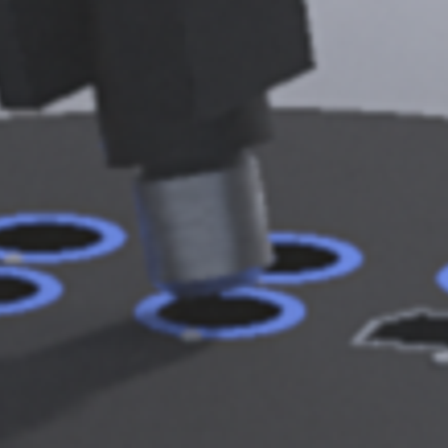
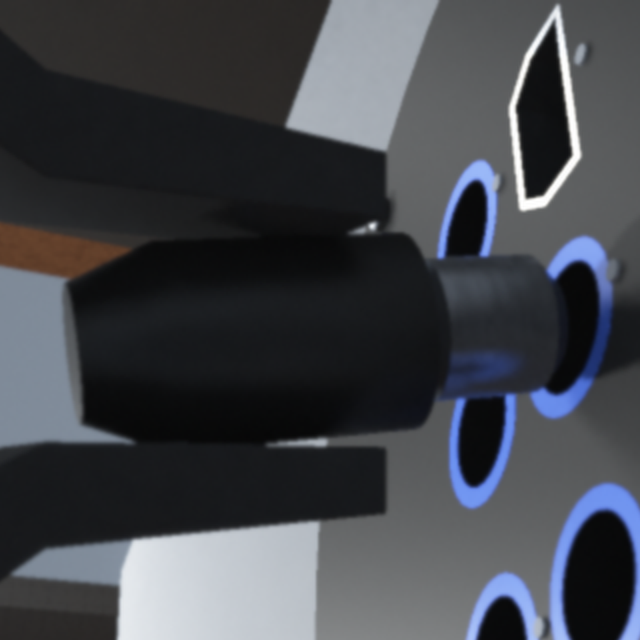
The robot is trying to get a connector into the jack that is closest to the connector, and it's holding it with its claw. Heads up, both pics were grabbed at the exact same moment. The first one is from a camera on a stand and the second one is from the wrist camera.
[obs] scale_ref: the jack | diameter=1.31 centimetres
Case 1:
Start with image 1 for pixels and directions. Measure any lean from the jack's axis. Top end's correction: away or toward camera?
toward
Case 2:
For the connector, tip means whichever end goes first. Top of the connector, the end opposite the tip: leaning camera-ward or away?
Away
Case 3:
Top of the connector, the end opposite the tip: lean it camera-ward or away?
Camera-ward
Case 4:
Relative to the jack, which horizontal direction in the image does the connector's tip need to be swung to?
Left
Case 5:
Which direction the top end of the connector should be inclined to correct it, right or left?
It should be inclined to the right.
